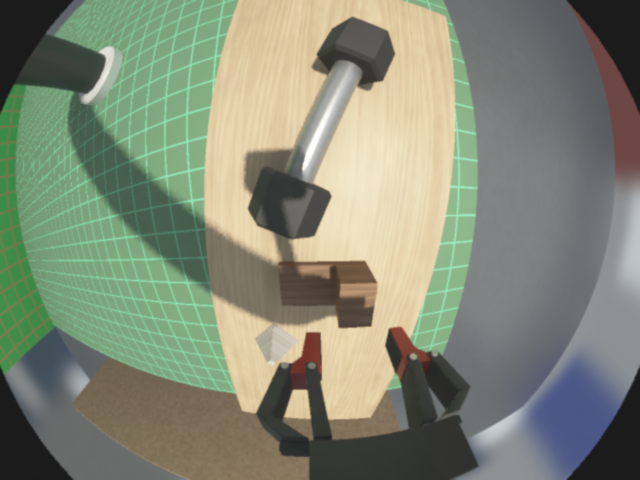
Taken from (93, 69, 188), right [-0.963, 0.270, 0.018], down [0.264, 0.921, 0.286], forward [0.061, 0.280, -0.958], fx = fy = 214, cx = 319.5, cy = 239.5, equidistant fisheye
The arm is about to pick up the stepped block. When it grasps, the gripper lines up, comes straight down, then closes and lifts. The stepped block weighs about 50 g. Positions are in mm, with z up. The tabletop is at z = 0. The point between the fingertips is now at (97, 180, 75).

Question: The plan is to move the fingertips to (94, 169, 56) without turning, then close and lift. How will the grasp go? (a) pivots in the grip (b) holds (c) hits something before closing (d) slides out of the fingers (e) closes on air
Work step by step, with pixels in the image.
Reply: Open fingertips: (320, 313) and (382, 310)
Their height above the table: 56 mm
Way in: clear.
Between the pads: nothing. They close 9 mm short of it.
Answer: e

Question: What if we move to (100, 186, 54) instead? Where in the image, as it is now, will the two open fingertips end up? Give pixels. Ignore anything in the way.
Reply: (318, 329) and (377, 326)

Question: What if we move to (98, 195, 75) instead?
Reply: (324, 354) and (386, 349)

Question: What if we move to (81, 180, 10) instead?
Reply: (335, 290) and (383, 288)

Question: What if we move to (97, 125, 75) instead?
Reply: (295, 274) and (376, 272)

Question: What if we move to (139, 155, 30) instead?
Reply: (265, 293) and (320, 293)

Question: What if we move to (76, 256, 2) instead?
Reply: (353, 338) and (392, 335)

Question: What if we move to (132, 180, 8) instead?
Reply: (285, 301) and (333, 301)

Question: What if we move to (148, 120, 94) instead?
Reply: (207, 300) and (288, 304)
